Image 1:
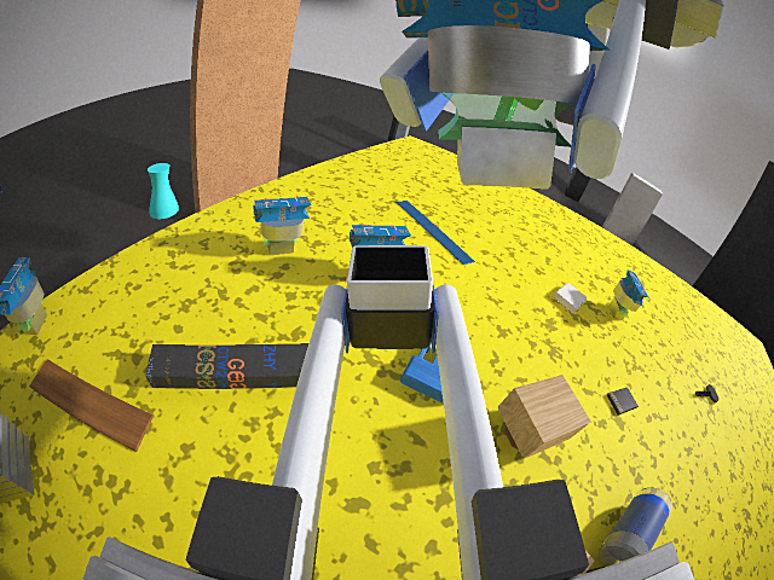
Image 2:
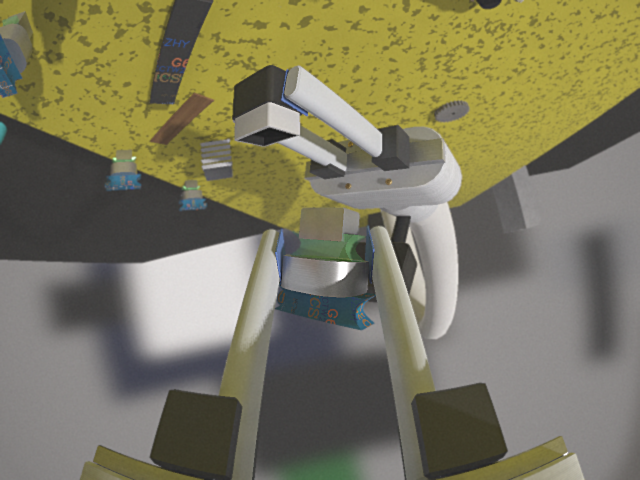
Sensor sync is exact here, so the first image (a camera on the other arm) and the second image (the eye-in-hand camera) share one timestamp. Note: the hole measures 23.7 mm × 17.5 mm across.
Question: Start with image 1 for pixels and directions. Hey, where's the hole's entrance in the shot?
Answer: (389, 262)
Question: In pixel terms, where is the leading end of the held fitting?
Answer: (501, 177)
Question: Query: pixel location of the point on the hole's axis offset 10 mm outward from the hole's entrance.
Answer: (389, 237)
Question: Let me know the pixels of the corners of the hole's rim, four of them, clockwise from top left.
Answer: (355, 247), (424, 247), (428, 280), (350, 280)
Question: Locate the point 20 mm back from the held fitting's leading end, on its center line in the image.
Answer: (505, 96)
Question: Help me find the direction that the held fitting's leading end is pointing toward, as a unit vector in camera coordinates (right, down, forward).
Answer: [0.05, 0.82, 0.57]
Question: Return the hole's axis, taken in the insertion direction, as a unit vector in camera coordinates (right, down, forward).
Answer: [0.00, 0.75, 0.67]
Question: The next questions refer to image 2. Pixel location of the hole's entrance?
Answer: (266, 137)
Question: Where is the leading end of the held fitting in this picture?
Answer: (330, 209)
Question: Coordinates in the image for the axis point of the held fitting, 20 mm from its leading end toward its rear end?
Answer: (327, 256)
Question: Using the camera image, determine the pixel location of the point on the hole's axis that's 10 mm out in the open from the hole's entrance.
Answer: (266, 157)
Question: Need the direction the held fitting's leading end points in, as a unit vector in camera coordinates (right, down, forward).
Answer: [0.08, -1.00, 0.02]
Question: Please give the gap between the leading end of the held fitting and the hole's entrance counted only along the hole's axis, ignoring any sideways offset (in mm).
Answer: 36.2
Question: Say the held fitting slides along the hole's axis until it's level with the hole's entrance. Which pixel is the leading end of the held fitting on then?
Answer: (328, 129)
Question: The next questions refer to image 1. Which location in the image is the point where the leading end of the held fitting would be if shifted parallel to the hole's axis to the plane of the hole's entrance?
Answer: (480, 288)
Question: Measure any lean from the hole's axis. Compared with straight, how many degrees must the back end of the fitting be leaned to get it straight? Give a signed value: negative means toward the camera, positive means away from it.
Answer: -6°
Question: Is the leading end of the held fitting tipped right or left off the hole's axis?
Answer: Right
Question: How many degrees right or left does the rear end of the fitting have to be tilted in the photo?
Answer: 4° right.
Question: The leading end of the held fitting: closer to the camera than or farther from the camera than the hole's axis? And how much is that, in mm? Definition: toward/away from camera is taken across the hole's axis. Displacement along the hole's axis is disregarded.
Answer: 8.2 mm closer
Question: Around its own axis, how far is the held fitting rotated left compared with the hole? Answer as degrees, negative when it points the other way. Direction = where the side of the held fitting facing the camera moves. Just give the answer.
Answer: +6
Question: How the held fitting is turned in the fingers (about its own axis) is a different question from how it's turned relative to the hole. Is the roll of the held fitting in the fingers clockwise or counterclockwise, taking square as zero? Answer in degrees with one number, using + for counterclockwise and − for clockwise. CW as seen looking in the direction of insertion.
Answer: +31
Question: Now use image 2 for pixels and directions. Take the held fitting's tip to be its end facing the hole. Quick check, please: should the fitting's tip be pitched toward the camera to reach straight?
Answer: Yes
